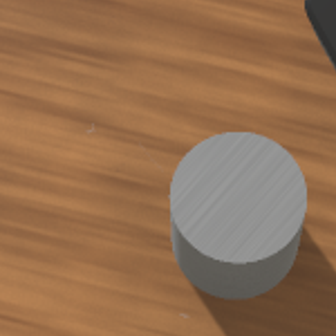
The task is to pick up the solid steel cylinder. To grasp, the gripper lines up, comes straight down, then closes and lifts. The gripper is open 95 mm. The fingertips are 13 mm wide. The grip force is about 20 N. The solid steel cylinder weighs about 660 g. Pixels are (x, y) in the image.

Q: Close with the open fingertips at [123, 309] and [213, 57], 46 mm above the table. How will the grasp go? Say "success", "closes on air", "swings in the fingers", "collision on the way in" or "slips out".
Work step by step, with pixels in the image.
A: Way in: clear.
The fingers overlap it by 4 mm from their tips.
They meet a corner or a slope.
That's too steep for friction to hold.
Answer: slips out
